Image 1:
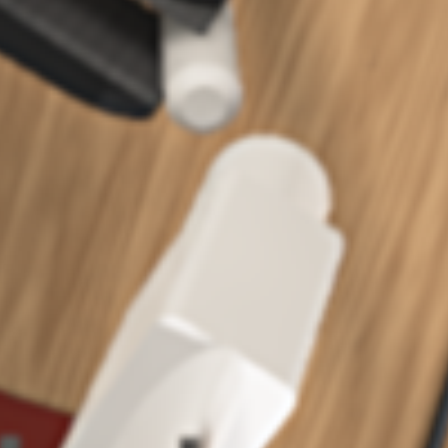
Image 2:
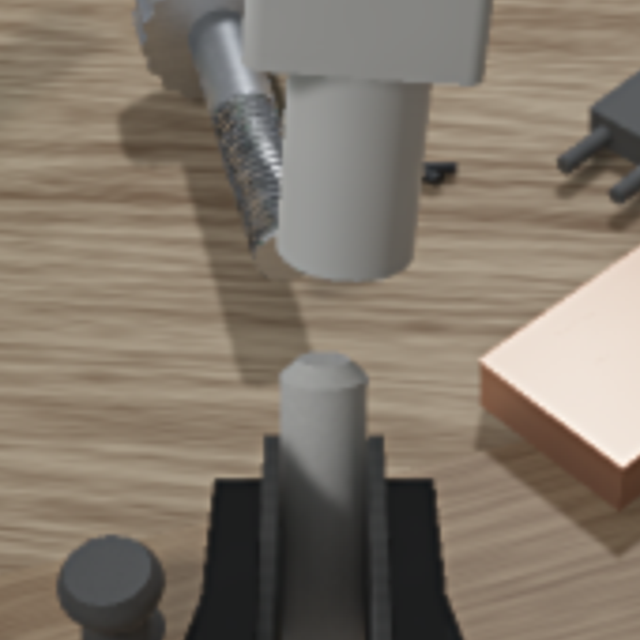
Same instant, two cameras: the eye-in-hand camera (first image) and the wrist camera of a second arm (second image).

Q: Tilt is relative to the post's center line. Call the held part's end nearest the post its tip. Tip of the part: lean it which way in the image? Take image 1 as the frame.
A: Left
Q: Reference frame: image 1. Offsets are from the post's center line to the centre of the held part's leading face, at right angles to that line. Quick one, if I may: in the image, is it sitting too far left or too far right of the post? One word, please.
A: right
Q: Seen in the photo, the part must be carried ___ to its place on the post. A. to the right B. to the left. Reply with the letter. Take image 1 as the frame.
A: B
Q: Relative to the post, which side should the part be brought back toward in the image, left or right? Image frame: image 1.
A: Left
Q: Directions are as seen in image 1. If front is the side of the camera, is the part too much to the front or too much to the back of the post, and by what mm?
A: Too much to the back, 6 mm.
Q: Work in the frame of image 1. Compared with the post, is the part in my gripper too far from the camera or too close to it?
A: It's too far from the camera.
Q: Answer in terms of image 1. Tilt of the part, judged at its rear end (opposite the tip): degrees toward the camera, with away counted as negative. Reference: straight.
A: 5°
